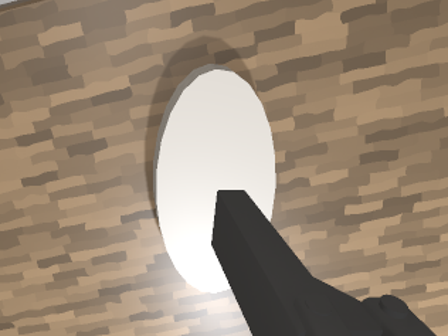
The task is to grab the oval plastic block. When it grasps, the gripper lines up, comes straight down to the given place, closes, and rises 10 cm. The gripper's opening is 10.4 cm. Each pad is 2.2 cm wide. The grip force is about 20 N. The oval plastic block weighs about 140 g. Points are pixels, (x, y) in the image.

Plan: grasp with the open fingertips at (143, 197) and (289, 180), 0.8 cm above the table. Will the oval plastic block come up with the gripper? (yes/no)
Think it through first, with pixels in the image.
Way in: clear.
The fingers overlap it by 0.5 cm from their tips.
Width at the pads: 8.2 cm
Once gripped, the pads press on it head-on.
Weight: about 140 g
Center of mass: (212, 188), 0.1 cm horizontally from the middle of where it's gripped
The pads can hold that.
Answer: yes
